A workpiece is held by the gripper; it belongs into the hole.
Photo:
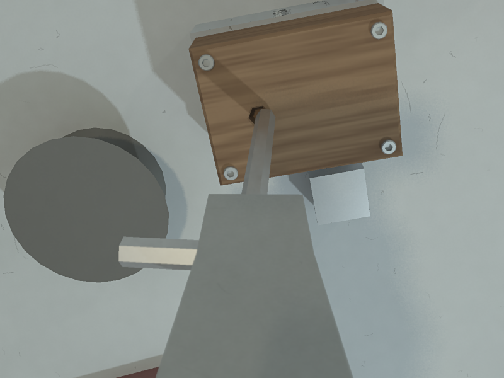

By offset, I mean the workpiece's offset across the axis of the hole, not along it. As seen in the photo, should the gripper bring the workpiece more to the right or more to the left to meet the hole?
It should bring it more to the left.

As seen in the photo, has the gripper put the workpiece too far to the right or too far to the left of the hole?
It has put it too far to the right.

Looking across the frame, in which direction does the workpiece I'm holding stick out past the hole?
To the right.

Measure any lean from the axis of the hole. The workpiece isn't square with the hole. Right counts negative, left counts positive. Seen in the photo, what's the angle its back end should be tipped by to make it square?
-4.1°

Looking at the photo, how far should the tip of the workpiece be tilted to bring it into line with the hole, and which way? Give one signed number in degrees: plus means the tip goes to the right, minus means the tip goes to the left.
-4.1°

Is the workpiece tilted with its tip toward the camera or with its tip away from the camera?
It's tilted 5.8° with its tip toward the camera.

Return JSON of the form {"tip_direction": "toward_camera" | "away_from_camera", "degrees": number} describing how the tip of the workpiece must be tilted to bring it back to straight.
{"tip_direction": "away_from_camera", "degrees": 5.8}

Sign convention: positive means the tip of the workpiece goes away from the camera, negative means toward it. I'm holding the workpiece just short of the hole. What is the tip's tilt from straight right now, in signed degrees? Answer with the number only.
-5.8

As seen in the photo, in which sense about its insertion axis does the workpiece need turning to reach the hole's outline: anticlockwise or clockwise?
anticlockwise
